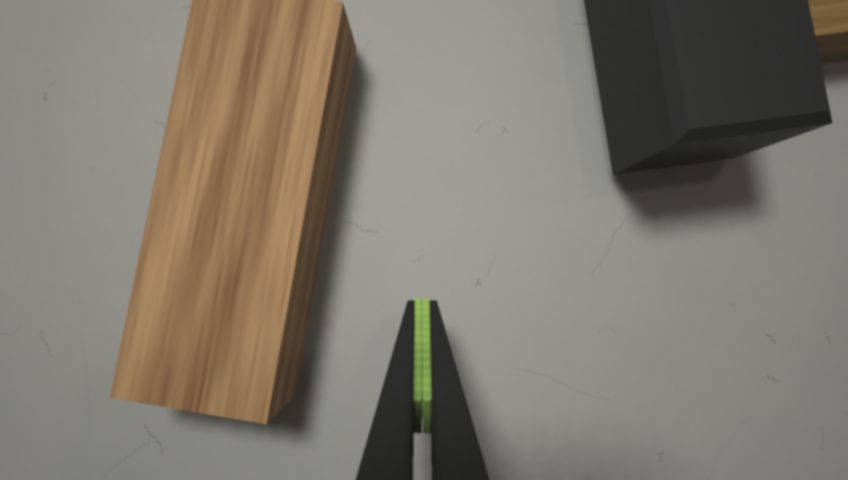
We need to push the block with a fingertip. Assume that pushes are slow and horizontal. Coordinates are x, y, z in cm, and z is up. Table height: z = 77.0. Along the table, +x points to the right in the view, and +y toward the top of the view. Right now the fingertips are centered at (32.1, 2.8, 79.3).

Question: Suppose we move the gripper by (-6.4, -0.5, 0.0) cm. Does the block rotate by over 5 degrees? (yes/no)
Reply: yes

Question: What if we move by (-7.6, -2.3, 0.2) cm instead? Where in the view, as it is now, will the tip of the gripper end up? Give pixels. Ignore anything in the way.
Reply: (178, 388)

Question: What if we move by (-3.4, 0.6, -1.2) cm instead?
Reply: (325, 293)

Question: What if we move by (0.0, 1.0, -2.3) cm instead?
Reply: (422, 281)

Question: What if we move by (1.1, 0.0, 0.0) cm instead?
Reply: (455, 314)

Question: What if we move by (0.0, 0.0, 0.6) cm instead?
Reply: (422, 316)
